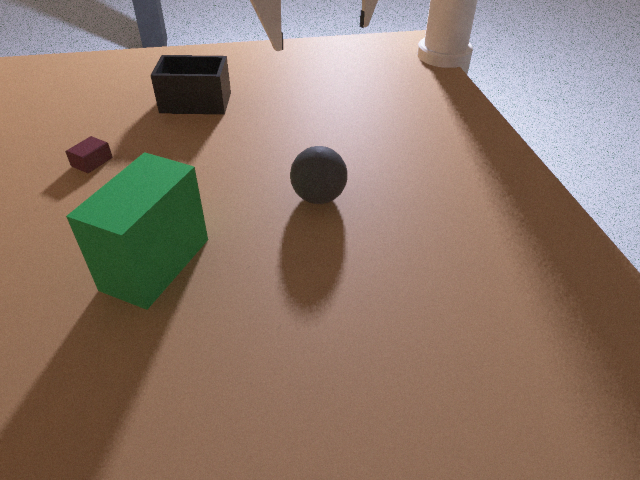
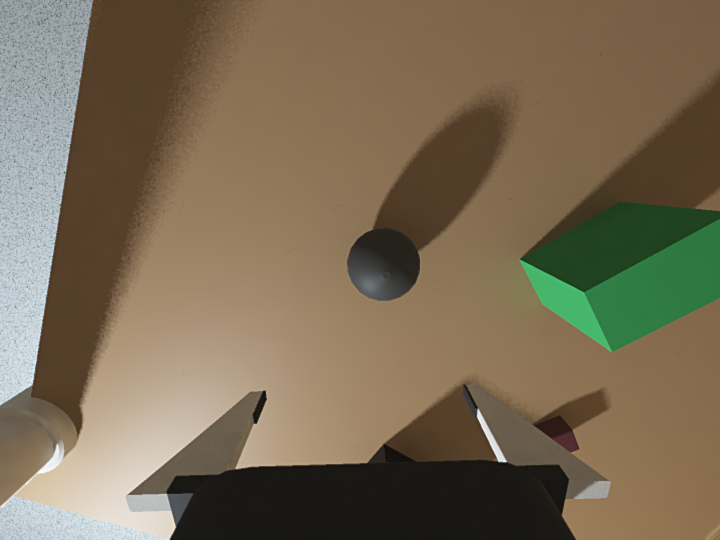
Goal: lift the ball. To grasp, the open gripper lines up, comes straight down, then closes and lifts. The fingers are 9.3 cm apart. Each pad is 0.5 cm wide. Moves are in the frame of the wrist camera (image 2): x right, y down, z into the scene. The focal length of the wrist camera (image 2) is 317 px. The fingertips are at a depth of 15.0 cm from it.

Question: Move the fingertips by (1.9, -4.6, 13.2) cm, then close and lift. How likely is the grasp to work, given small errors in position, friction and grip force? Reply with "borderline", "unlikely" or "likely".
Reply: borderline

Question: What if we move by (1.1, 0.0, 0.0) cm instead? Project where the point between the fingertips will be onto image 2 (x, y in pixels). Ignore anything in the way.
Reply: (387, 391)

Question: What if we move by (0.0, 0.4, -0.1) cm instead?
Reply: (364, 401)
